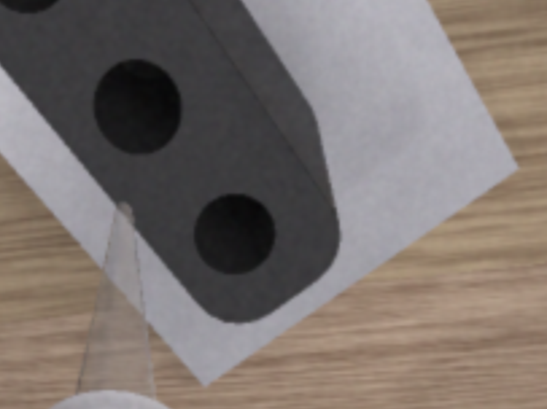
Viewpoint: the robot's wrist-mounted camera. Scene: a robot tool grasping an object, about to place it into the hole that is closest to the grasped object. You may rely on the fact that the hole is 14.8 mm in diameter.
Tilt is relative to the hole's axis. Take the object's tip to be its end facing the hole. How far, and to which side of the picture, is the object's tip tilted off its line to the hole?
4° to the left
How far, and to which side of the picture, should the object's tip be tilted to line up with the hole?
4° to the right
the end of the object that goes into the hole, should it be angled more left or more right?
right
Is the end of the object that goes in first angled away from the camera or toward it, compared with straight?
toward
